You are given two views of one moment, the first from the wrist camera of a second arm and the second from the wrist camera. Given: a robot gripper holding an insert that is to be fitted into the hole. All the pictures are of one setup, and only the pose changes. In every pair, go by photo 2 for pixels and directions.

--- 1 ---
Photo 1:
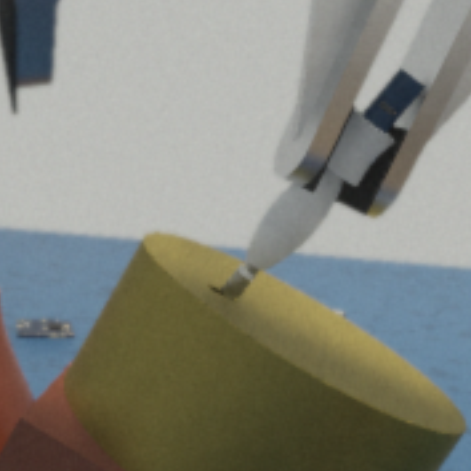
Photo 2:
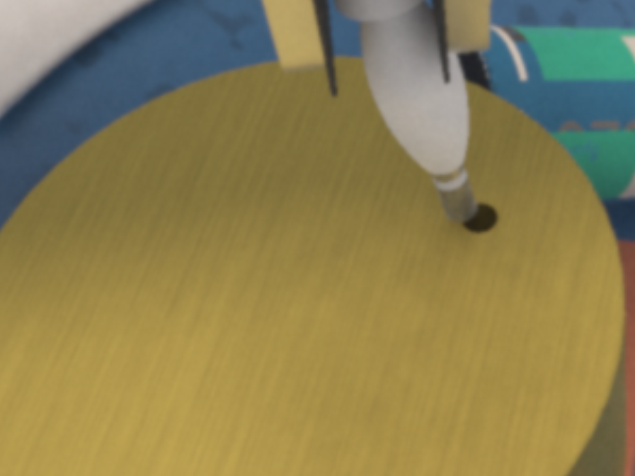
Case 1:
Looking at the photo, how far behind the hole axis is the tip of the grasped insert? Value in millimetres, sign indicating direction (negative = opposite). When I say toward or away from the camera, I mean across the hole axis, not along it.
1.2
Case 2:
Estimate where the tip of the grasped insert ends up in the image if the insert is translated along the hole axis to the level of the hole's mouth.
(462, 213)

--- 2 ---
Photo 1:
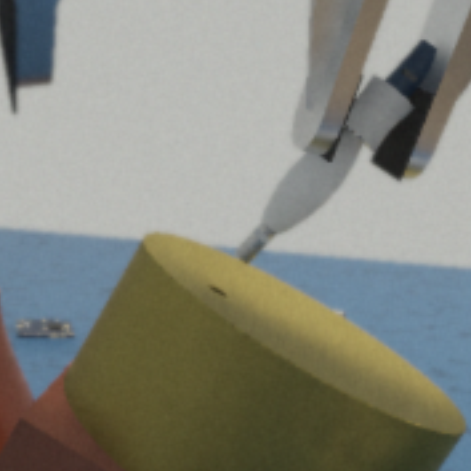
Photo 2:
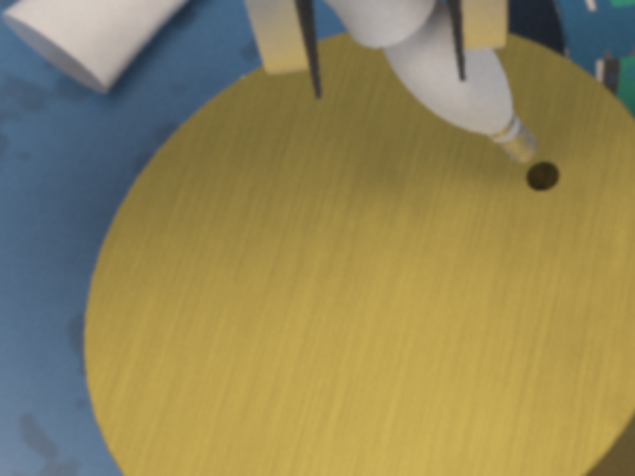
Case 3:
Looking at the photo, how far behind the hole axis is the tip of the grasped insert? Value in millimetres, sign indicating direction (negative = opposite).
-0.4
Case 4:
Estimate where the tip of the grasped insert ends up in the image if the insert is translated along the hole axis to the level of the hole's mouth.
(535, 181)

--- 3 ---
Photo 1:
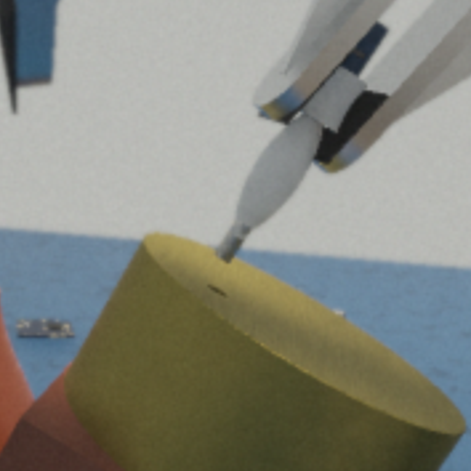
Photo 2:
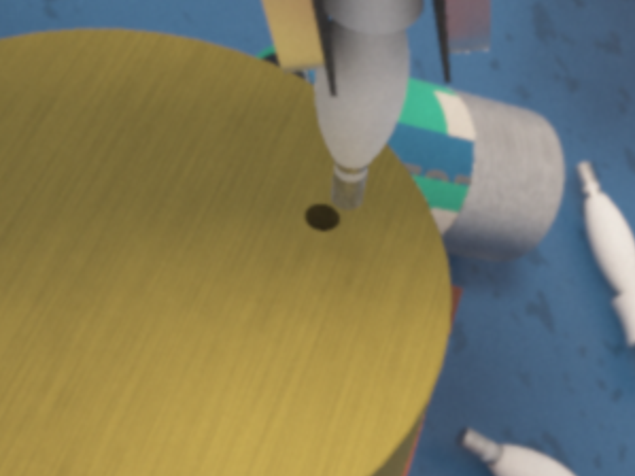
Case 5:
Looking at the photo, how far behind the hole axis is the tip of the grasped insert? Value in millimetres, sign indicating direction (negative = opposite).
-1.2
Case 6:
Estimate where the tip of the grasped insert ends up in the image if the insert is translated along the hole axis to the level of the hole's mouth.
(340, 228)

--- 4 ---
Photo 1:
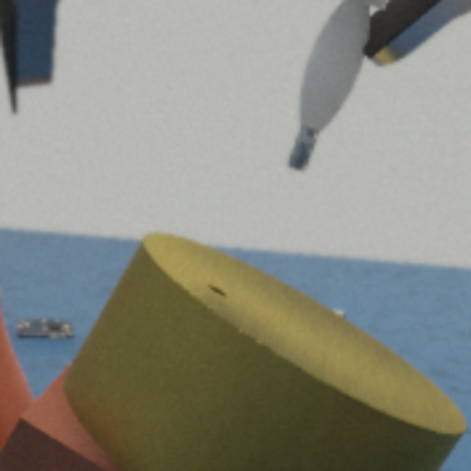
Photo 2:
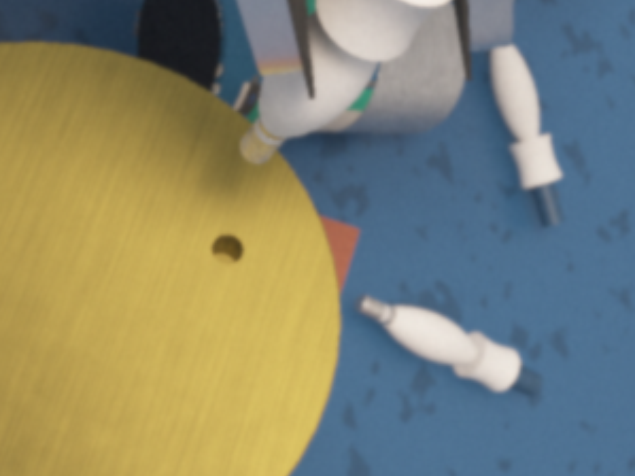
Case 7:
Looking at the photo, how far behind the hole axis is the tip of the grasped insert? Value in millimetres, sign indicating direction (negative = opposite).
2.7
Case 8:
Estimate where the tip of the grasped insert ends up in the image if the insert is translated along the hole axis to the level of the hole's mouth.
(227, 230)

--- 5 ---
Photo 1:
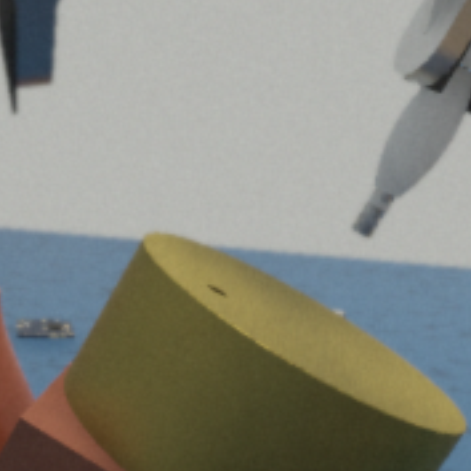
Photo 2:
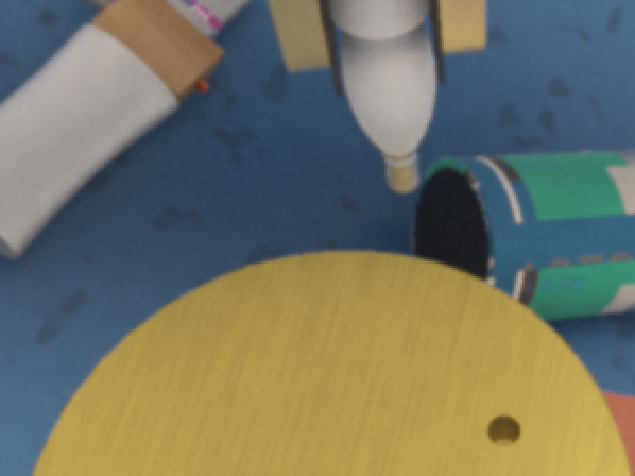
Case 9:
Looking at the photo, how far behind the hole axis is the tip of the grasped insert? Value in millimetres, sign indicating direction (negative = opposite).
24.2
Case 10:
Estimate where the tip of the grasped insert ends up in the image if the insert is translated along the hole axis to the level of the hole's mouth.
(417, 281)
